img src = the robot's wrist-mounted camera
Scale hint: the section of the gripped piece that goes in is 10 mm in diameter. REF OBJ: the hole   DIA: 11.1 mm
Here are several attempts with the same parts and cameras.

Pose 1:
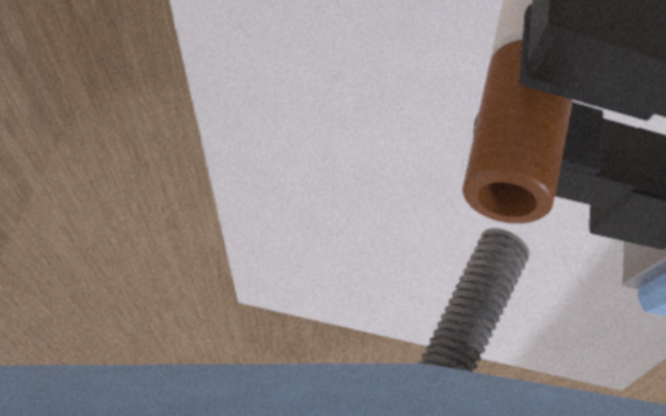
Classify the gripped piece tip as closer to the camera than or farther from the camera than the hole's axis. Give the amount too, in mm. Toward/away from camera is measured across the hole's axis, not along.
farther, 2.0 mm

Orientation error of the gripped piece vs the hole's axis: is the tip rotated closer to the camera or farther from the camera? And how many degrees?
farther, 1.1°

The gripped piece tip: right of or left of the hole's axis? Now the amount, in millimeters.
right, 1.4 mm
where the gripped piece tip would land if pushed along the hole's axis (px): [513, 207]
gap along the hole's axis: 7.3 mm

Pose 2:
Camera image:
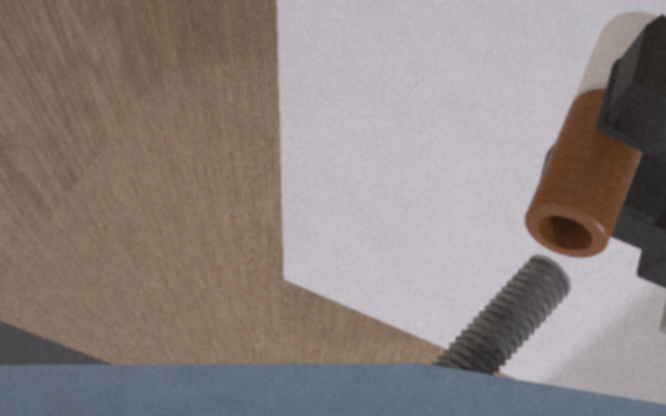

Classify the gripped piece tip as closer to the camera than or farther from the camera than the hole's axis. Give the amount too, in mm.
closer, 3.7 mm

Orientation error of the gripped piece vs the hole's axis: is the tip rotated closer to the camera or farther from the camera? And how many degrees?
farther, 1.8°

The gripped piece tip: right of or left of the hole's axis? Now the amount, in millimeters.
right, 0.4 mm
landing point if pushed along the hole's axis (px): [570, 224]
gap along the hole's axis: 10.7 mm

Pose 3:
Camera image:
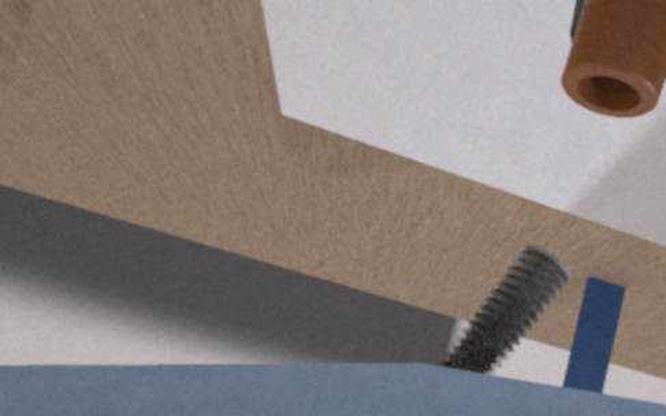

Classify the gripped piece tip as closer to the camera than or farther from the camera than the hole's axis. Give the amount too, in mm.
closer, 4.7 mm

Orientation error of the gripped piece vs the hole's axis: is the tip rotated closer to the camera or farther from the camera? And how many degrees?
farther, 4.0°

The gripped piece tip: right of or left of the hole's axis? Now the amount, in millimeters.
left, 0.8 mm
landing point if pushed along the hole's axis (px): [607, 79]
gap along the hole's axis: 30.1 mm

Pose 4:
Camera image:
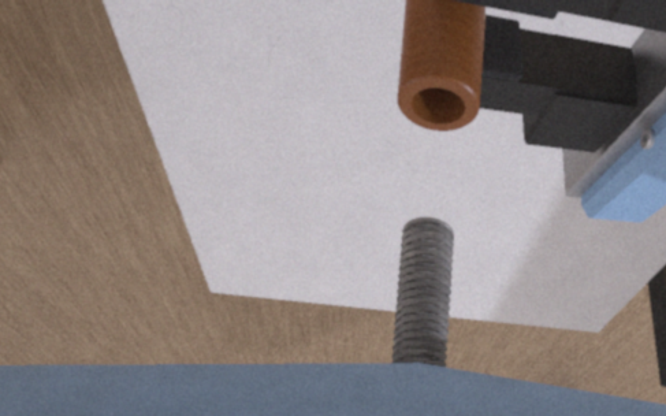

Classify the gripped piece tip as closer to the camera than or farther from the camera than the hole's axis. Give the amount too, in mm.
closer, 4.7 mm

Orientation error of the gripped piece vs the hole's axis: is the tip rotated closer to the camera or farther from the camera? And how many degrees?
farther, 8.2°
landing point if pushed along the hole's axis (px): [439, 90]
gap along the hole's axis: 29.2 mm

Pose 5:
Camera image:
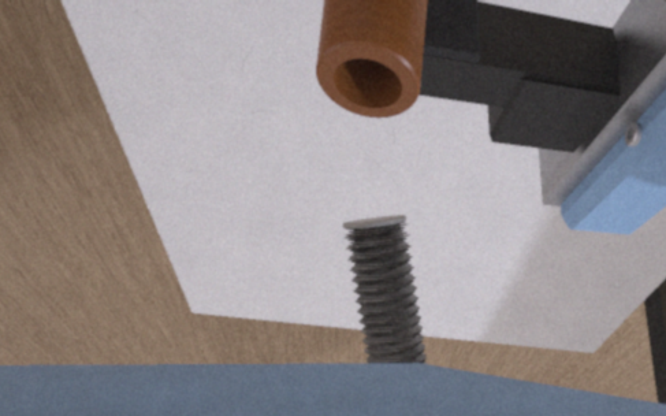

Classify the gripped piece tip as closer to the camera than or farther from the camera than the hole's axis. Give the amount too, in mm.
closer, 4.9 mm

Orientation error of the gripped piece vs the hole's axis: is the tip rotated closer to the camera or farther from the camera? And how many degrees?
closer, 30.3°

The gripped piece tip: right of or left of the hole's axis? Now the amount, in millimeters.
right, 2.9 mm
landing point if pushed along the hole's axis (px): [388, 66]
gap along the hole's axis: 25.8 mm

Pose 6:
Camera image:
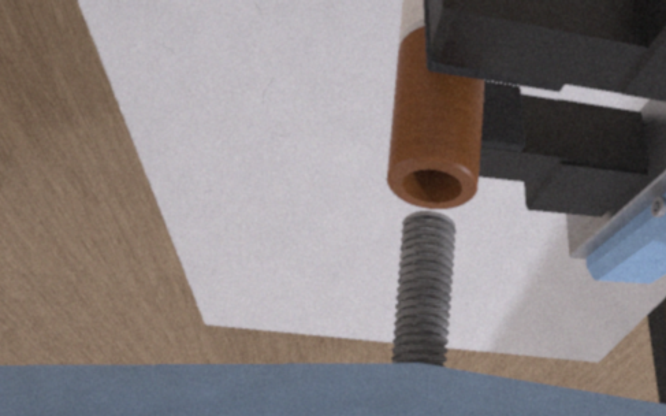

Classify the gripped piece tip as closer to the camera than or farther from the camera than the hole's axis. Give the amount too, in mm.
0.0 mm

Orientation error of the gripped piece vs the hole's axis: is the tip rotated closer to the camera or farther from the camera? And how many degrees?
0.0°

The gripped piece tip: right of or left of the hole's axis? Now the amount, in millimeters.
0.0 mm
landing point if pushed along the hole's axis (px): [432, 186]
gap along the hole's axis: 7.3 mm

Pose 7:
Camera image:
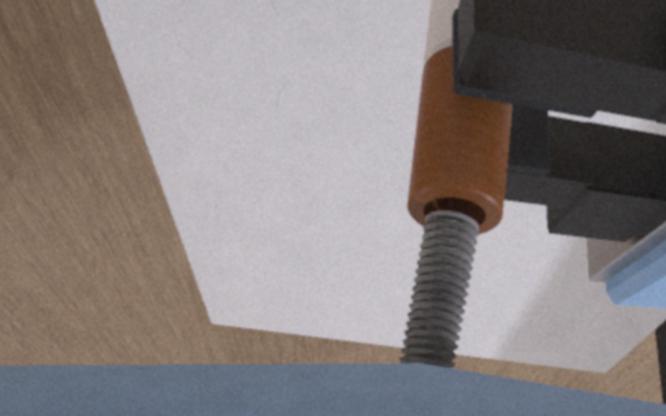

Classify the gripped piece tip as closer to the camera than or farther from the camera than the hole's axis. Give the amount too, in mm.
farther, 1.8 mm

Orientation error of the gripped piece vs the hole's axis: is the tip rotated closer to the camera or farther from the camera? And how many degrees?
closer, 4.1°

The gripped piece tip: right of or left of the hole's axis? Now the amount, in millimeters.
left, 0.2 mm
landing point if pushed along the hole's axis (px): [452, 219]
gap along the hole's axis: 0.6 mm

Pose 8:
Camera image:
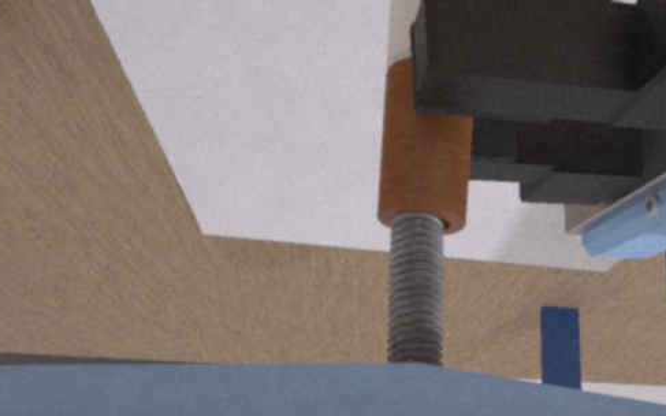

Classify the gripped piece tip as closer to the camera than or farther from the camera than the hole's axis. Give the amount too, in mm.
closer, 2.7 mm

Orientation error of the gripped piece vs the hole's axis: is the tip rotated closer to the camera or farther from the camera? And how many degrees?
farther, 13.3°

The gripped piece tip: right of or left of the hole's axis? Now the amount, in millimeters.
left, 0.8 mm
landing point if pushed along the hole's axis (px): [417, 218]
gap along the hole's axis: 1.2 mm
